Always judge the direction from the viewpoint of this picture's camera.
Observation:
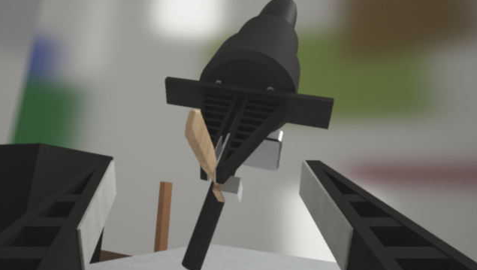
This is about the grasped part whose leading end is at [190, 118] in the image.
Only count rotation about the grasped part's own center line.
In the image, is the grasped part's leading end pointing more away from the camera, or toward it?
Toward
